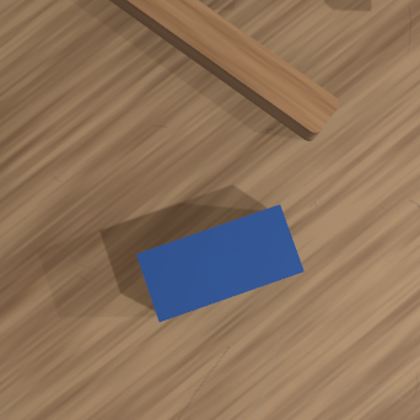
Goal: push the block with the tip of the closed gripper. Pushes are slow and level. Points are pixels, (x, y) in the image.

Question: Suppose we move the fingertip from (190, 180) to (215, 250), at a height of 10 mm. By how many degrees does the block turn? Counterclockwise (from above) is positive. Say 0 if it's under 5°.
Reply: 0
